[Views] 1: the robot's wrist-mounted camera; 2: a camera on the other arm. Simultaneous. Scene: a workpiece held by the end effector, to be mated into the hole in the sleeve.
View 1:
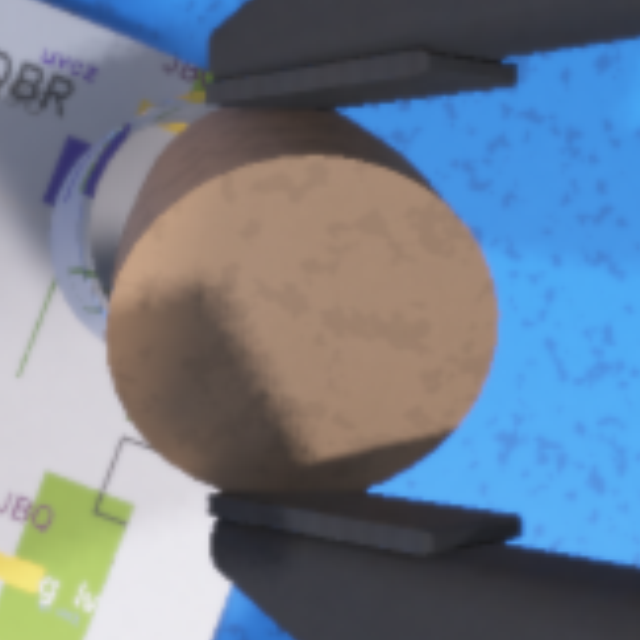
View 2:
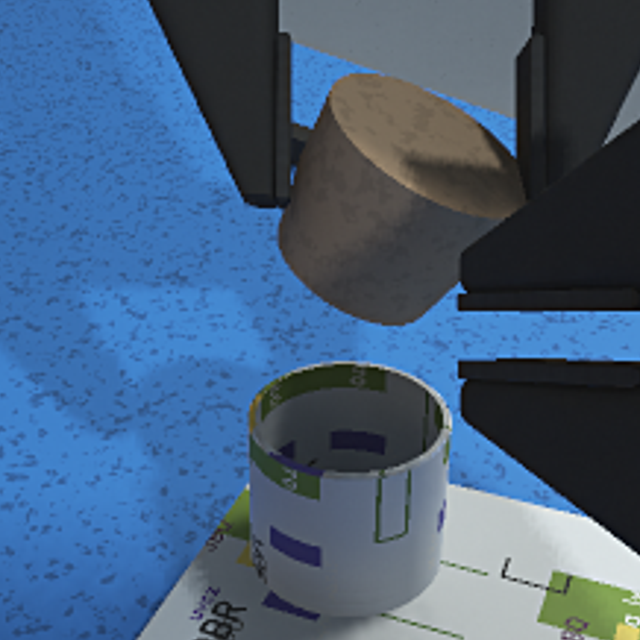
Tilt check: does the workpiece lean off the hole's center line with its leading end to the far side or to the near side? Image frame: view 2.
Far side

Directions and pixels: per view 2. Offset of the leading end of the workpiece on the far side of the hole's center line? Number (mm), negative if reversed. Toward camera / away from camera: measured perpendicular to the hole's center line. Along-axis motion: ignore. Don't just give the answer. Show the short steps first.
View 2: leading end at (354, 264), hole at (349, 414)
View 1: leading end at (268, 223), hole at (219, 233)
Let g be the gap along the axis, d the offset away from view 2's camera, and s the offset to the right in view 2
s ≈ 0.1 mm
In view 2 it looks 23.0 mm out along the axis: 0.82 g + 0.57 d = 23.0
In view 1 it looks 4.9 mm out along the axis: 0.23 g + 0.96 d - 0.18 s = 4.9
Solving: g = 29.4 mm, d = -1.9 mm
Answer: -1.9

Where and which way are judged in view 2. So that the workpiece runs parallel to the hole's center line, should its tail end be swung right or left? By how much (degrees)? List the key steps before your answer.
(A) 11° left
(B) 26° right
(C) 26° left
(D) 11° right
Leading end at (354, 264)
20 mm back along its center line: (417, 164)
If it were straight, that would be at (357, 143)
The difference has a component of 60.5 px right
At about 6.9 px/mm, that's 60.5 / 6.9 = 8.8 mm
Its tail end leans asin(8.8 / 20) = 26° that way, so its leading end points left
Answer: C
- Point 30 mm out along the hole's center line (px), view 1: (289, 223)
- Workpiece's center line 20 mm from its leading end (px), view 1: (293, 316)
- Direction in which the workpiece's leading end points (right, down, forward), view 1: [0.05, -0.41, 0.91]
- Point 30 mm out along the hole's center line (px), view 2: (353, 255)
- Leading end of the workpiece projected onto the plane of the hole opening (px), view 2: (350, 421)
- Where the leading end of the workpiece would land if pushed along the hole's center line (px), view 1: (203, 234)
